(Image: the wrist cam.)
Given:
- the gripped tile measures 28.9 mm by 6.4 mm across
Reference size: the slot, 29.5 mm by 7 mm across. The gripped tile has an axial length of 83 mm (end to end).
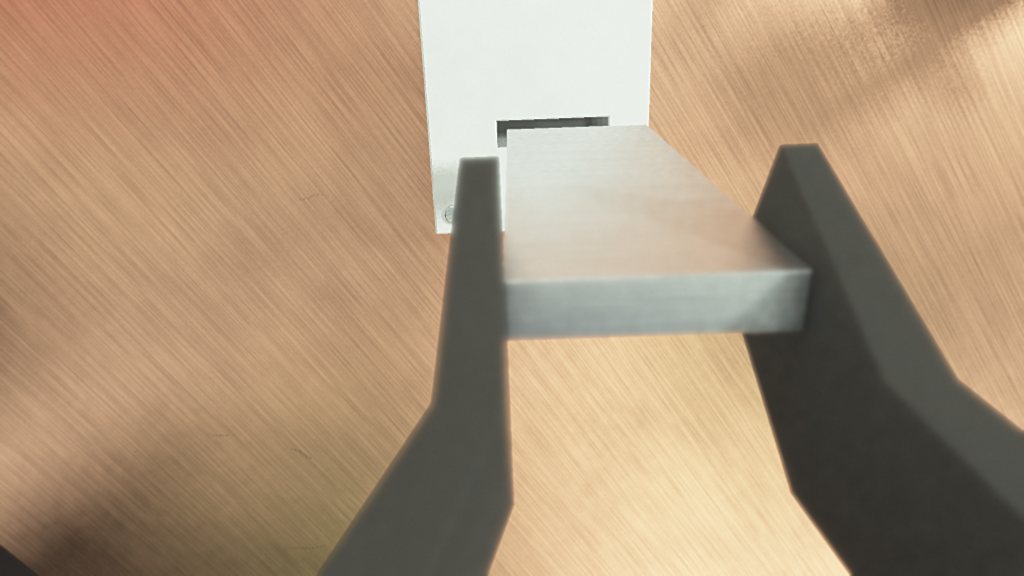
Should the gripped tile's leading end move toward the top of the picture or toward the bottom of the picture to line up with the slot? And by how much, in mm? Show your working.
Leading end at (576, 142), slot at (552, 132)
Gap along the axis ≈ 37.7 mm
Pushed straight in, it lands at (560, 123)
Its miss has a component of 9.3 px toward the top of the picture
Scale that way ≈ 3.88 px/mm
Offset = 9.3 / 3.88 = 2.4 mm
=> 2.4 mm down
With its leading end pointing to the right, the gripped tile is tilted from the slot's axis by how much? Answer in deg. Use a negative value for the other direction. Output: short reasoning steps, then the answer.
Leading end at (576, 142)
50 mm back along its center line: (608, 209)
If it were straight, that would be at (617, 190)
The difference has a component of 7.6 px to the left
At about 7.1 px/mm, that's 7.6 / 7.1 = 1.1 mm
Its back end leans asin(1.1 / 50) = 1° that way, so its leading end points to the right
=> 1
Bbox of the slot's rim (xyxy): [496, 116, 608, 148]
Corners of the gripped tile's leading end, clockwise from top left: (507, 129), (646, 124), (644, 155), (508, 159)
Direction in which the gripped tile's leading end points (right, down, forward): [0.00, -0.39, 0.92]
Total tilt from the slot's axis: 3°
